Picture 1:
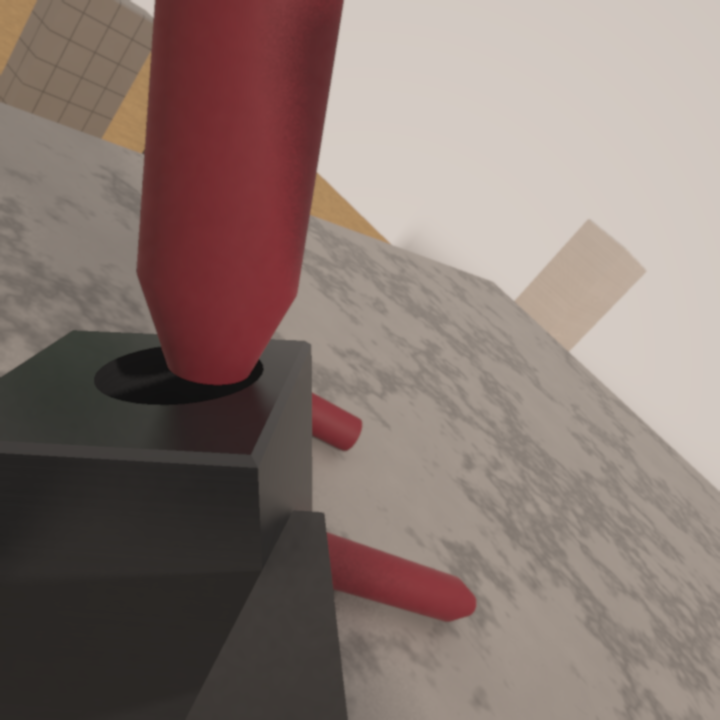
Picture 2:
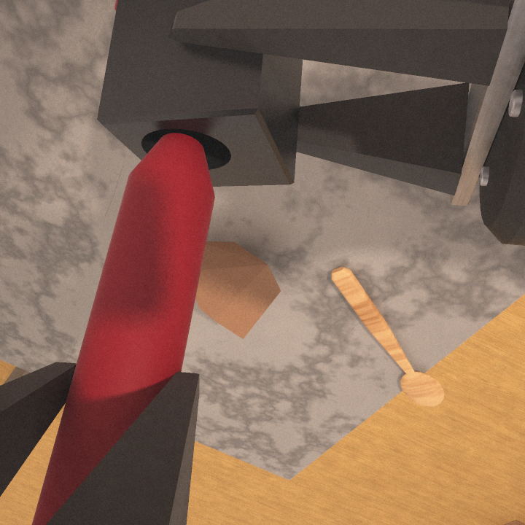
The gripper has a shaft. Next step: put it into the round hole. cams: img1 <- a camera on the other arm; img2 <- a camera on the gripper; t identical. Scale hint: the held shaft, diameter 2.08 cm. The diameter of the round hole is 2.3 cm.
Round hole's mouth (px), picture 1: (181, 370)
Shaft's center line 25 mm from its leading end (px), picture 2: (160, 237)
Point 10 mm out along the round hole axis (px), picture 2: (182, 187)

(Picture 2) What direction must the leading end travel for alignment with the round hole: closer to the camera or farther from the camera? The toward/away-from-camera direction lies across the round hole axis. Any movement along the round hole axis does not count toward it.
Farther

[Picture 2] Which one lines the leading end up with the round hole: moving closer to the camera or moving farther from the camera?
Farther
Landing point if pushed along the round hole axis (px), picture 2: (182, 143)

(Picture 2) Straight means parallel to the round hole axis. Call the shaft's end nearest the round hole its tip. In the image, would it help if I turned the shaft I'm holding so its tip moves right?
No

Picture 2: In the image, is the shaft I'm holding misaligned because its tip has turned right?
Yes
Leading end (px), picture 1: (209, 367)
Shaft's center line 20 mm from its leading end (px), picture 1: (225, 224)
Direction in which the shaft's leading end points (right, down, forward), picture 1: [-0.19, 0.92, 0.35]
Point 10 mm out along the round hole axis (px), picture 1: (175, 302)
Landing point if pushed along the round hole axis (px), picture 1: (209, 374)
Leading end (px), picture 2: (182, 147)
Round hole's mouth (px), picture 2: (186, 151)

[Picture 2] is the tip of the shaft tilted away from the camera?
yes

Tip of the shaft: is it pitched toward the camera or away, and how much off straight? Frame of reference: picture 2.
Away, 8°

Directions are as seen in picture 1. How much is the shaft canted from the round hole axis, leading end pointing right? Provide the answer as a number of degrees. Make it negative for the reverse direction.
-9

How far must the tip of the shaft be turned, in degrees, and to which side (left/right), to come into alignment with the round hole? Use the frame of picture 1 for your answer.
9 degrees, right
